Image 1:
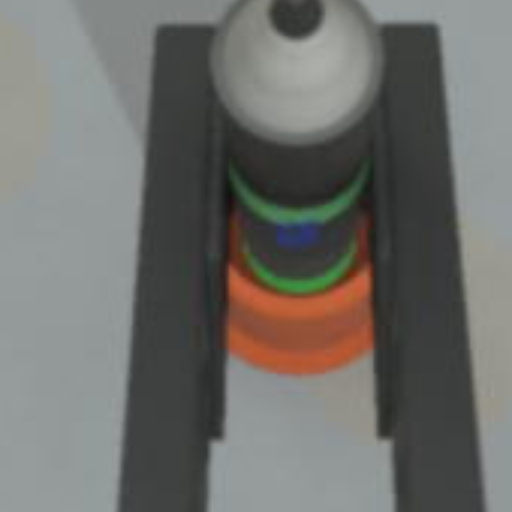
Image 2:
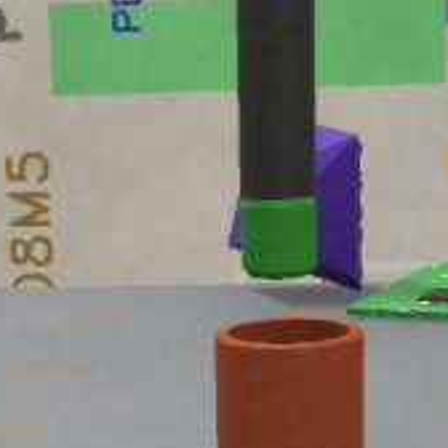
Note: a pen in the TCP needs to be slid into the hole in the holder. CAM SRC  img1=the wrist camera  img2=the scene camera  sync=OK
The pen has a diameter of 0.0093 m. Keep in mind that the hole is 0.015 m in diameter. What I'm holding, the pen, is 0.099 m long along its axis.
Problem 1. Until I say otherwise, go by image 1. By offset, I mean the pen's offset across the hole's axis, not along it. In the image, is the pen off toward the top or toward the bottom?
Bottom
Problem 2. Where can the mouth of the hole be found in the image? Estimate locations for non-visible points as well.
[298, 208]
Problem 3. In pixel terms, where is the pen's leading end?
[299, 236]
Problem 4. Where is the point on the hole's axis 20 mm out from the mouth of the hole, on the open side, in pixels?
[297, 175]
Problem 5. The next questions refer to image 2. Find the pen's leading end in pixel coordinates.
[279, 274]
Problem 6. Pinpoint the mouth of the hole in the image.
[288, 331]
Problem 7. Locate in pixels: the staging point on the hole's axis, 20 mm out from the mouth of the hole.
[286, 168]
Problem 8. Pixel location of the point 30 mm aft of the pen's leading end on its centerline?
[275, 25]
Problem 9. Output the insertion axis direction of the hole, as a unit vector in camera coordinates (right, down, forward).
[0.05, 0.96, 0.29]
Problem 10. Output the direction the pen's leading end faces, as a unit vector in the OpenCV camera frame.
[0.05, 0.96, 0.29]
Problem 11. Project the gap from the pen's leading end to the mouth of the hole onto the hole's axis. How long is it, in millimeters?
7 mm
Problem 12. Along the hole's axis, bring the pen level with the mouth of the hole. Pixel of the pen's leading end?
[279, 326]
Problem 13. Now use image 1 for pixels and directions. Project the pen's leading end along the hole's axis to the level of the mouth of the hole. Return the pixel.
[299, 245]
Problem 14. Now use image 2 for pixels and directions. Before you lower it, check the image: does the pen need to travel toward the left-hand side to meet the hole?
No
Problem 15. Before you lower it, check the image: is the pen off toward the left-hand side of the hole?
Yes
